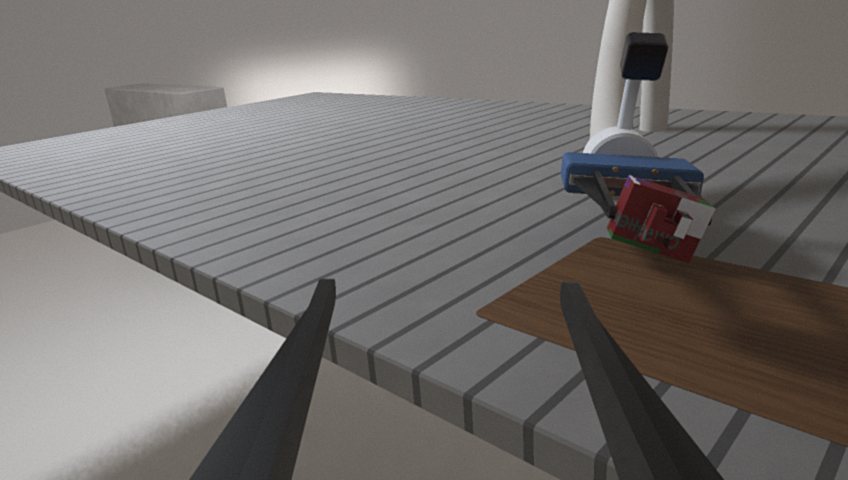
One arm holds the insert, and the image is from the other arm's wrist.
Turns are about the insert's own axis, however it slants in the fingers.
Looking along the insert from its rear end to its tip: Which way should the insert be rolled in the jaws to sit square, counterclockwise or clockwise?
Clockwise
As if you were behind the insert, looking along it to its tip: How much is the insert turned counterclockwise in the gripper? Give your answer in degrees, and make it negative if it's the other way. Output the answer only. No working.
14
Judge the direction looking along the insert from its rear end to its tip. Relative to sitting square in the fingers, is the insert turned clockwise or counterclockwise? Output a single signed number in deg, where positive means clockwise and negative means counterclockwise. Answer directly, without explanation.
-14
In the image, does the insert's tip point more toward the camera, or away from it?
Toward
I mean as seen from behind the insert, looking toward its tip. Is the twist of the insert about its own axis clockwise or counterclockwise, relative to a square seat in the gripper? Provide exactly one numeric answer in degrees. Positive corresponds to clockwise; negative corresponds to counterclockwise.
-14
